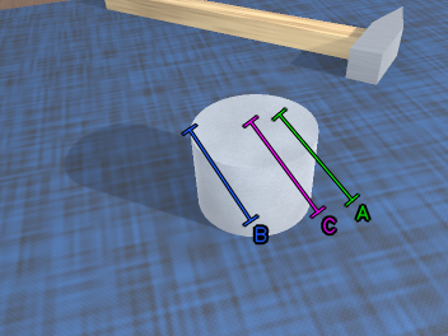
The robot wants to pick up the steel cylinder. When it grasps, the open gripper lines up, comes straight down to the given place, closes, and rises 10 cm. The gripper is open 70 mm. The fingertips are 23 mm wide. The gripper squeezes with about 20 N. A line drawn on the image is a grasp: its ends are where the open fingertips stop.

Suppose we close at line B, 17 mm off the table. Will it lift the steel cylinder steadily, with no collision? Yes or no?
Yes
